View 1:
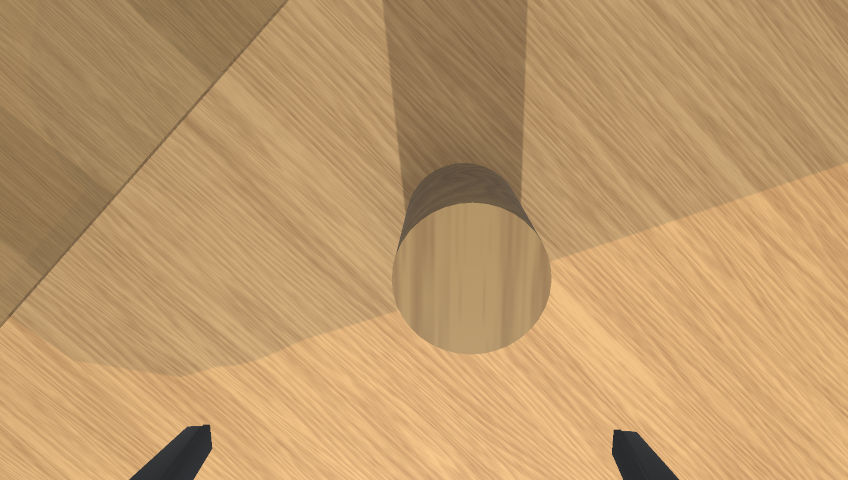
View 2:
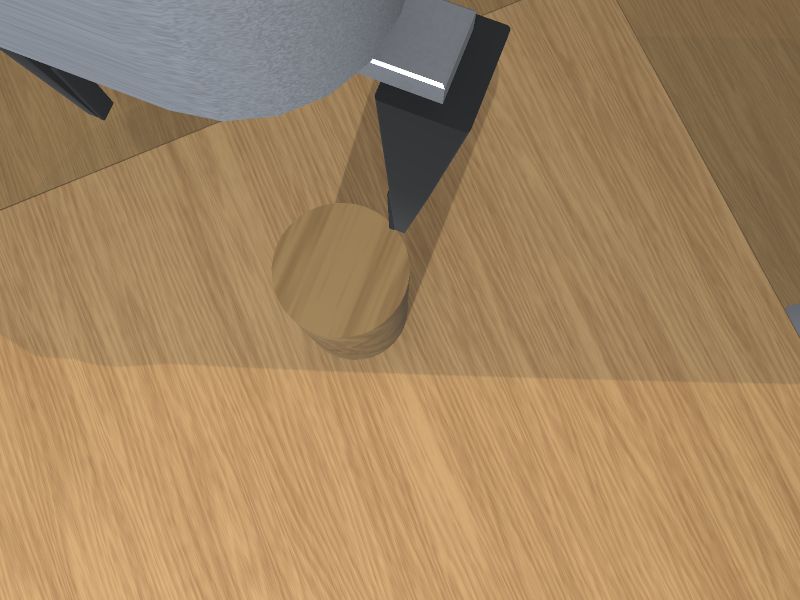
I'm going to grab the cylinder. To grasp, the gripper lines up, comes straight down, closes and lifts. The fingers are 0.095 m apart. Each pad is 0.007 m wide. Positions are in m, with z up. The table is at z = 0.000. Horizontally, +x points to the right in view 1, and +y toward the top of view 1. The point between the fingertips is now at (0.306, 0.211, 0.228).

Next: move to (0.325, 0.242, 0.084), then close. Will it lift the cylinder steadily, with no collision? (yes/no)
no

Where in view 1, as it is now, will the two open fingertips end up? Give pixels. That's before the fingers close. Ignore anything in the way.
(361, 196) and (580, 196)

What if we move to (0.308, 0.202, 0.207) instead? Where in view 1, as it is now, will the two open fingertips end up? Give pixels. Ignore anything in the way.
(246, 426) and (597, 430)

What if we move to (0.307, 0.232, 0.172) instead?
(272, 282) and (577, 284)

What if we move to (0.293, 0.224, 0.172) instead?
(227, 304) and (528, 306)

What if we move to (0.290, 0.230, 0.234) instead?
(123, 377) and (550, 382)
